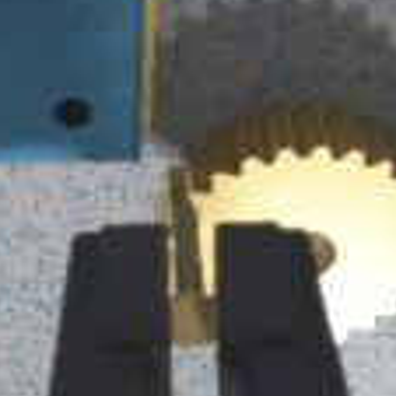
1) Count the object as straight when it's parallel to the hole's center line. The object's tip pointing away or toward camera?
away
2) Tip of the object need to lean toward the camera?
Yes
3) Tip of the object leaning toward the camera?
No
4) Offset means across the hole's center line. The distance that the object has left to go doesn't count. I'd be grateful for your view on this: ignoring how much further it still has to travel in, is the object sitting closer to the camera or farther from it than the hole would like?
closer
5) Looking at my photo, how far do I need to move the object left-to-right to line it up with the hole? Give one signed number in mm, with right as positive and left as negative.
-15.2 mm
